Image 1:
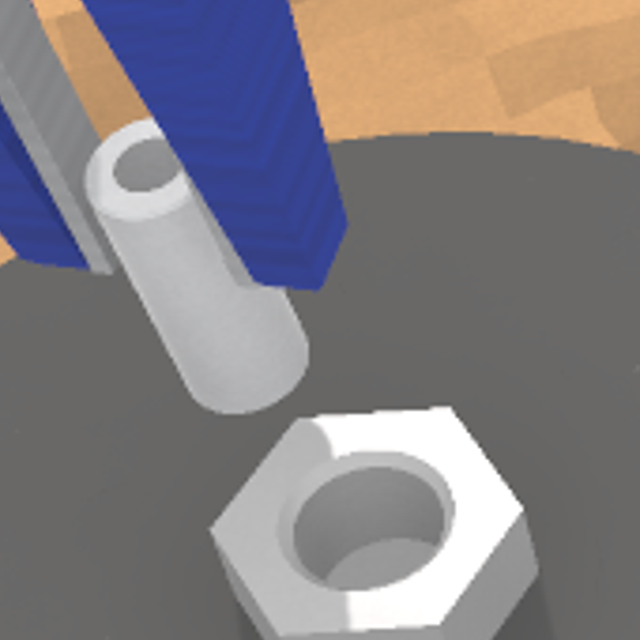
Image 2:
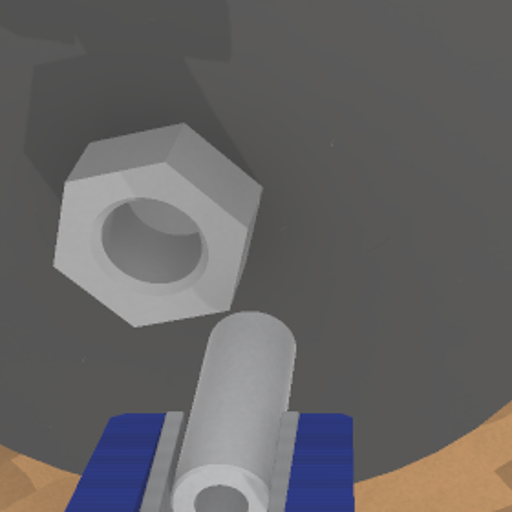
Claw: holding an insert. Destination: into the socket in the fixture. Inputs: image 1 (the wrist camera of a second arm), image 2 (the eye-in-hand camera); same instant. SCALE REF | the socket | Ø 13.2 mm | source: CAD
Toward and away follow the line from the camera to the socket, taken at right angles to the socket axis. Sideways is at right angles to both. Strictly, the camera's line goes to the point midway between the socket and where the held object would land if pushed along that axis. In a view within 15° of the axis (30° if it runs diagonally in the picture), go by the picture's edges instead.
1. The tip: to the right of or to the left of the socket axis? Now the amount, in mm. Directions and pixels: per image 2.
Right, 17 mm
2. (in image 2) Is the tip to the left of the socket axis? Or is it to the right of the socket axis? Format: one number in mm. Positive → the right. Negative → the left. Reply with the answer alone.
17
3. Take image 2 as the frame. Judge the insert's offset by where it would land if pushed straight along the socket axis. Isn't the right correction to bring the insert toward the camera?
Yes
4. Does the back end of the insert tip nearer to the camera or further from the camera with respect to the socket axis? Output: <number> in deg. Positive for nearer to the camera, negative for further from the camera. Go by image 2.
4
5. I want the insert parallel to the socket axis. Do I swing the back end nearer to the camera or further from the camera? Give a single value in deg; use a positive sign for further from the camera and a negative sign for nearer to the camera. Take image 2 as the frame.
4
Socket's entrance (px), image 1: (366, 519)
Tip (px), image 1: (247, 363)
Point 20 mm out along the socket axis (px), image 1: (318, 371)
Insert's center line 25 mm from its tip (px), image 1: (152, 172)
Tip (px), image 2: (252, 346)
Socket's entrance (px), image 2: (149, 247)
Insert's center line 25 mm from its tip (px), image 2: (222, 499)
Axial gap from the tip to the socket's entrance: 5 mm
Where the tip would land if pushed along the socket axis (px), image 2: (260, 321)
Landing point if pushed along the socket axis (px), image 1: (260, 399)
